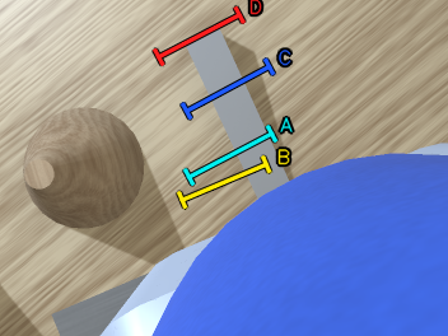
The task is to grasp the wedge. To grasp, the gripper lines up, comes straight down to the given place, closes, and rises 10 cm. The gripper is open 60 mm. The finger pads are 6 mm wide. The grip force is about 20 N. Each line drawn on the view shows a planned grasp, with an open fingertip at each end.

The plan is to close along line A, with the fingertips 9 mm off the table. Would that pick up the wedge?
No
